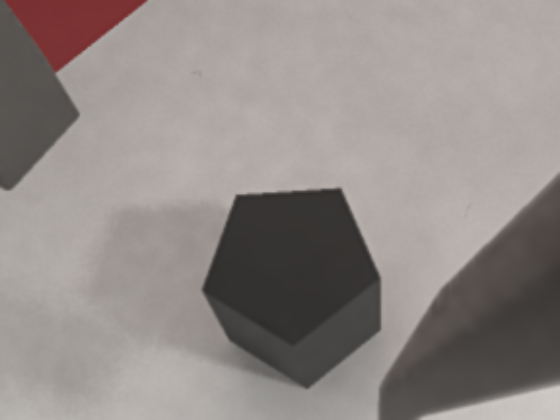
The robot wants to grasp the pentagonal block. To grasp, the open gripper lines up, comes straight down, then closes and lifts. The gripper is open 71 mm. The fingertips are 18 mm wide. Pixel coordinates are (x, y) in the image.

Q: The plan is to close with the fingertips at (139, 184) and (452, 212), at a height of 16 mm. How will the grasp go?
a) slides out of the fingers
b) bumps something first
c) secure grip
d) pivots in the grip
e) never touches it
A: a
